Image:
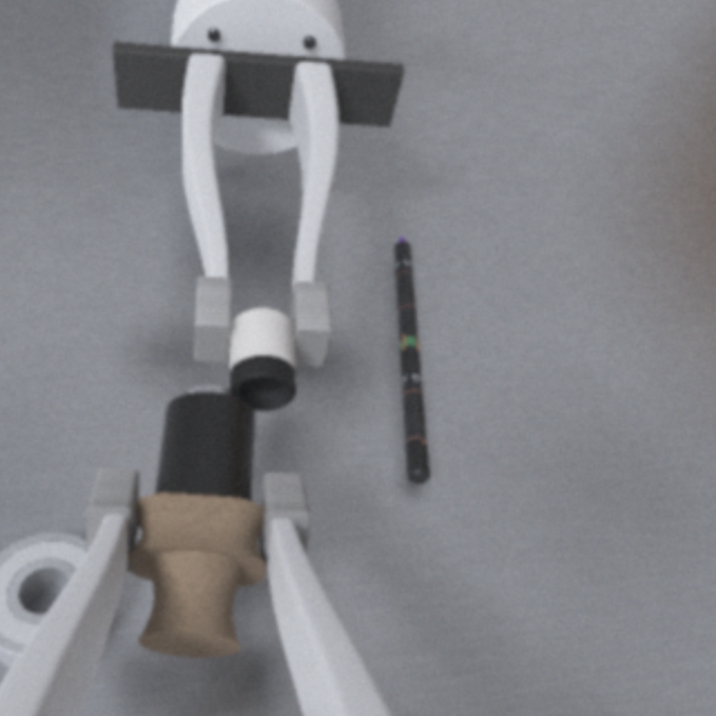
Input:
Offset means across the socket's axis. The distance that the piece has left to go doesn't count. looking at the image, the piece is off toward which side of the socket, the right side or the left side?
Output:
the left side
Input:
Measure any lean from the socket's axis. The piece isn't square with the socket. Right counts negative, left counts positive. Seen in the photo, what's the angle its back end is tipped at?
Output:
3°
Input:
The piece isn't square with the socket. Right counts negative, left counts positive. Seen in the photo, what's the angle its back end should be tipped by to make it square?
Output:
-3°
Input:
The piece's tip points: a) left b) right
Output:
b
